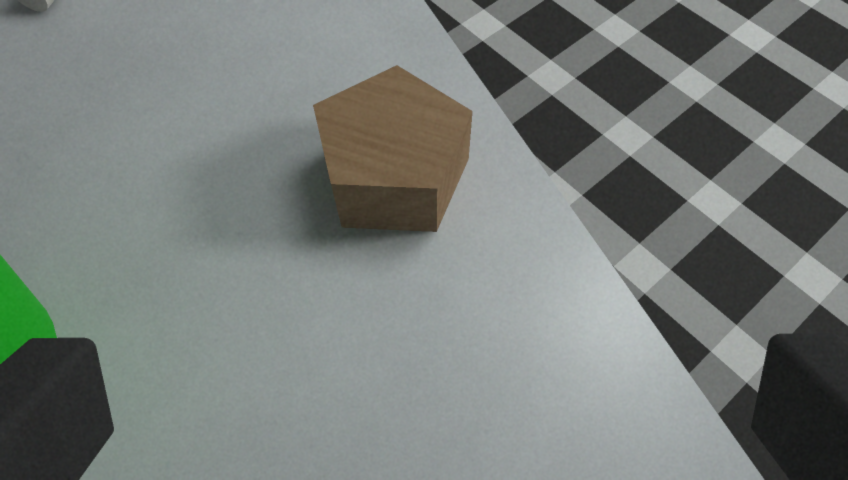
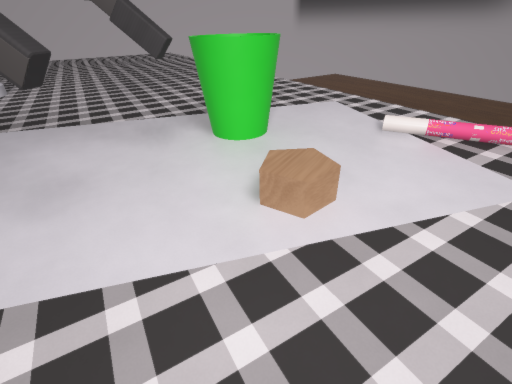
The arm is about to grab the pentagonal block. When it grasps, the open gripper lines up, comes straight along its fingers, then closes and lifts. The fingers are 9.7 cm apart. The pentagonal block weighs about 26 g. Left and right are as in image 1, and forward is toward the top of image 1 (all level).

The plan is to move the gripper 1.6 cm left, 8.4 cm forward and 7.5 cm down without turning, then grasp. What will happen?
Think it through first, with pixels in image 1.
Open fingertips: (225, 195) and (533, 192)
Their height above the table: 1.2 cm
Way in: clear.
The fingers overlap it by 1.4 cm from their tips.
Width at the pads: 3.7 cm
Once gripped, the pads press on it about 20° from head-on.
Weight: about 26 g
Center of mass: (392, 153)
The pads can hold that.
Answer: It's held firmly, and lifts cleanly.
